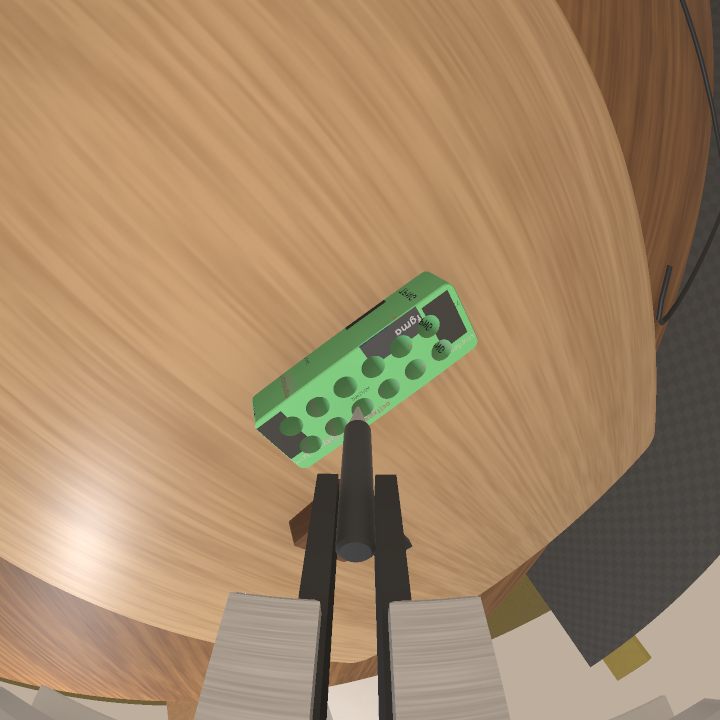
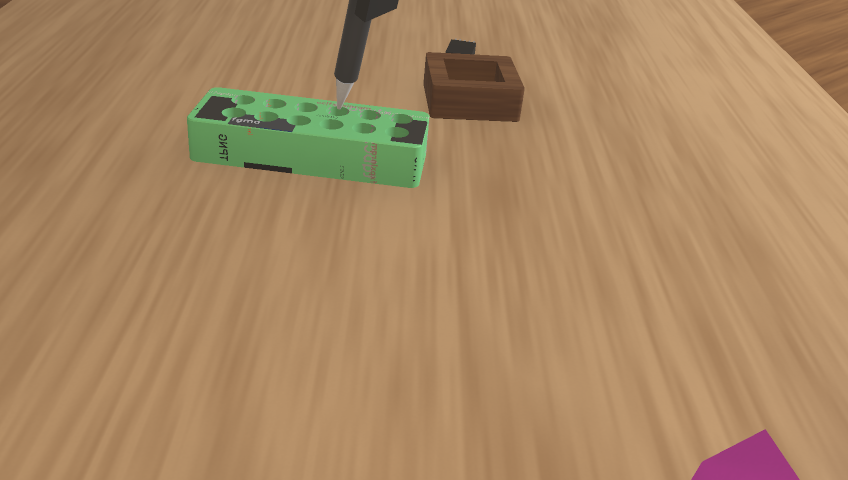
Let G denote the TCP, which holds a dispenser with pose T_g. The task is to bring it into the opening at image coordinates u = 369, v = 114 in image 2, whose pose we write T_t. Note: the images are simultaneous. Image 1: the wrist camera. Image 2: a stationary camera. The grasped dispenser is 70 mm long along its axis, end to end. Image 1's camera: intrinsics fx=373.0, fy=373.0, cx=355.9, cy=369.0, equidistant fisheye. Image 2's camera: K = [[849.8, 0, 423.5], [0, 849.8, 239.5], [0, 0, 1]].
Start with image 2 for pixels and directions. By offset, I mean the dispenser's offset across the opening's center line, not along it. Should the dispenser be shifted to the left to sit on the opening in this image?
No

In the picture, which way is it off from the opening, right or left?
left

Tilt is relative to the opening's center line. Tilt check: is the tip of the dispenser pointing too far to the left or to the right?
left

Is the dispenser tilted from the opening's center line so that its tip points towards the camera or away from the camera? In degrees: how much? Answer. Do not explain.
away, 18°

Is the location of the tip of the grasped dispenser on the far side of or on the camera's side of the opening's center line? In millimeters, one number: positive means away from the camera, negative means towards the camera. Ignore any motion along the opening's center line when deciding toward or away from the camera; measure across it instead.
-2

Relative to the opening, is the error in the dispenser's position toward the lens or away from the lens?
Toward the lens
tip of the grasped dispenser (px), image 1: [357, 408]
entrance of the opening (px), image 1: [336, 426]
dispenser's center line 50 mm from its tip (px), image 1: [356, 495]
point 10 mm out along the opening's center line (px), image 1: [343, 442]
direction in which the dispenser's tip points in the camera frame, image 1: [0.01, -0.37, 0.93]
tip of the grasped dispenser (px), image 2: [339, 108]
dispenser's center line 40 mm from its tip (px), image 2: [356, 26]
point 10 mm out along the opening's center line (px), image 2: [370, 91]
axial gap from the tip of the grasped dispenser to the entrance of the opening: 3 mm
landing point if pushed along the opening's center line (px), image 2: [338, 115]
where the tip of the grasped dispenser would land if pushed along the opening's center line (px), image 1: [355, 404]

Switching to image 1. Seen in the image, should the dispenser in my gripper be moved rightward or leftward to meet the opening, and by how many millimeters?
Leftward, 11 mm

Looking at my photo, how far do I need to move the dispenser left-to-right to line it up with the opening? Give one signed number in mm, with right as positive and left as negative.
-11 mm

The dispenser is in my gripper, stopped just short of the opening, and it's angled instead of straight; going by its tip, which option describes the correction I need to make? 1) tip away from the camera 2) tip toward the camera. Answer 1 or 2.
2

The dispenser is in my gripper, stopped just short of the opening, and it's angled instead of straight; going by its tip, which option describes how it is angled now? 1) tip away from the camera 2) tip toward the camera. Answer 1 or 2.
1
